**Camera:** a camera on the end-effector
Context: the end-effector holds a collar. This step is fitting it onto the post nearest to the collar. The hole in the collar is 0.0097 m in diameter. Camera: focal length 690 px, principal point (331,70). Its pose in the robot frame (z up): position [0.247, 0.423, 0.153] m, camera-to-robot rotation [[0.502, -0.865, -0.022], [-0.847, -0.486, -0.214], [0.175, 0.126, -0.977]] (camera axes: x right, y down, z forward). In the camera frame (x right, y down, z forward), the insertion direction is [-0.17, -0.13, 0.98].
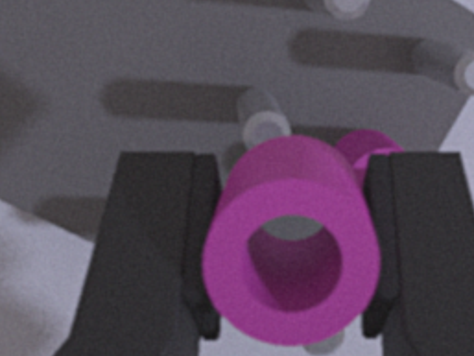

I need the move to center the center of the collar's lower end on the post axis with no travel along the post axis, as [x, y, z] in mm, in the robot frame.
[0.0, 0.0, 0.0]

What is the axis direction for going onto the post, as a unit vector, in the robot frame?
[0.00, 0.00, -1.00]

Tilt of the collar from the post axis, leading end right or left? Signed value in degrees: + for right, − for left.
7

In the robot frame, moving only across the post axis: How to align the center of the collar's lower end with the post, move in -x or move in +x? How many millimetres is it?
0.0 mm

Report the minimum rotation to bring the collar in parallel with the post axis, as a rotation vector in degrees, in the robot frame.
[6, 4, 0]

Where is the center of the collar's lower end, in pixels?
(292,201)

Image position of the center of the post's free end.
(267,136)

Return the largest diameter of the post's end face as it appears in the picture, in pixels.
32 px

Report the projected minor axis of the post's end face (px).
30 px

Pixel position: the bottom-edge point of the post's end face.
(267,151)

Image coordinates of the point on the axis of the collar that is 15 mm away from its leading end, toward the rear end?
(292,249)

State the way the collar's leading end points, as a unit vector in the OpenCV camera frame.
[-0.05, -0.13, 0.99]

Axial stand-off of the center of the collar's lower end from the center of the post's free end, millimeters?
Hard to tell when looking along the axis: probably 27 to 40 mm. A side view would help.

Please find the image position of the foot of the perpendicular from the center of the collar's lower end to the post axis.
(292,201)

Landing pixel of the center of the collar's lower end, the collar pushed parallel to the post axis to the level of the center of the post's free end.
(267,136)
